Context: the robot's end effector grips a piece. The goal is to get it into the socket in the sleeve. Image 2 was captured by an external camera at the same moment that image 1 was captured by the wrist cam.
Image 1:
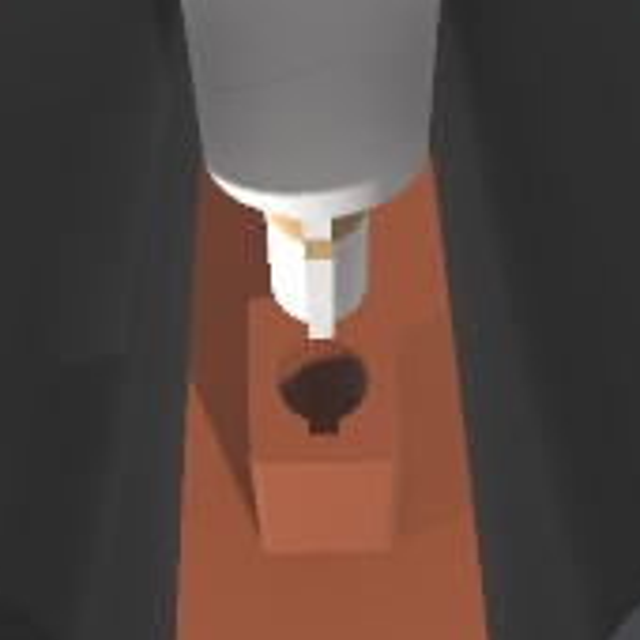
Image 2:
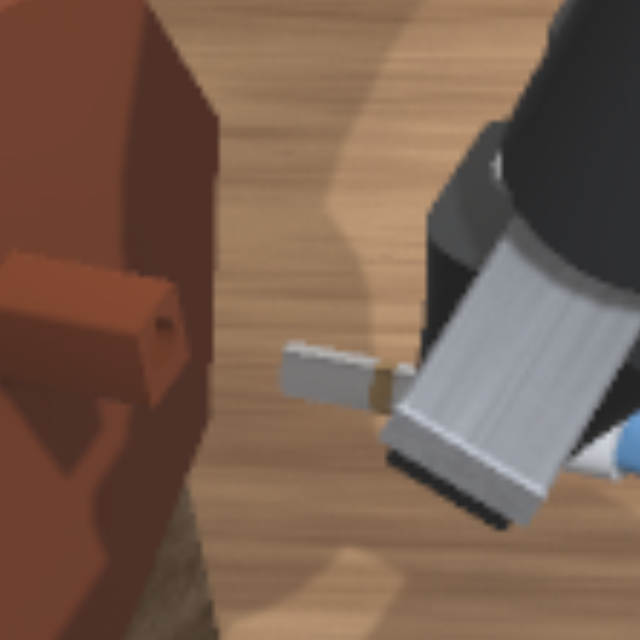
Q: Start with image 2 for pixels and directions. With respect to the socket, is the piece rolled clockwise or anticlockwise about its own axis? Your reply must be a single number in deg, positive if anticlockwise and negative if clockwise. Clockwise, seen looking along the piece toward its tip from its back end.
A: 0.0
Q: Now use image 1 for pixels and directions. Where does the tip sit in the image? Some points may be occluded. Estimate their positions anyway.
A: (319, 280)
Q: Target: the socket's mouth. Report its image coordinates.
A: (322, 377)
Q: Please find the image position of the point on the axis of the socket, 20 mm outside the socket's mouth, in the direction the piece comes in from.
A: (318, 246)
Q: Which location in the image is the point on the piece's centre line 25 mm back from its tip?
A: (312, 57)
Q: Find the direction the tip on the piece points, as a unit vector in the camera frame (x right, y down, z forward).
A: [0.08, 0.52, 0.85]
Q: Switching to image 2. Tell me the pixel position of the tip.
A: (289, 370)
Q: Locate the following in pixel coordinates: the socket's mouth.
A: (163, 345)
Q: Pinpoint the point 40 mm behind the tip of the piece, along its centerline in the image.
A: (631, 437)
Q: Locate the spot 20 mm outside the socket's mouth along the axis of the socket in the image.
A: (328, 377)
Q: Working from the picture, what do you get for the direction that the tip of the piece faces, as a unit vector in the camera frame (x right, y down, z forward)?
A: [-0.92, -0.13, 0.36]
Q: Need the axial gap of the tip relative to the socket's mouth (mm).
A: 15 mm
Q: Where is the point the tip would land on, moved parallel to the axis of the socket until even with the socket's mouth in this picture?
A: (163, 345)
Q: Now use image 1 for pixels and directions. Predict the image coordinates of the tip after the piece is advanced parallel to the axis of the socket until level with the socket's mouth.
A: (322, 377)
